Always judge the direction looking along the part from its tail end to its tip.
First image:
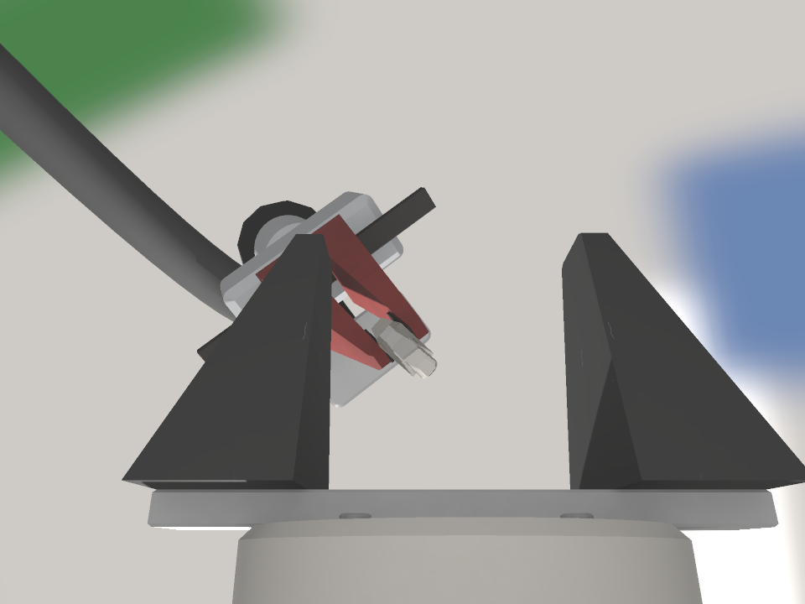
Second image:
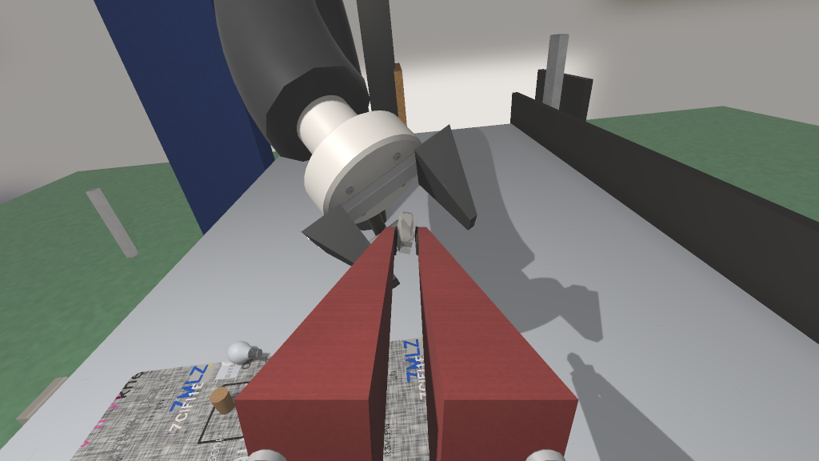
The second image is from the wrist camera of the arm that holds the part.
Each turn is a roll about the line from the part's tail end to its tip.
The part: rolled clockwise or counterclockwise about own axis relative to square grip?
clockwise
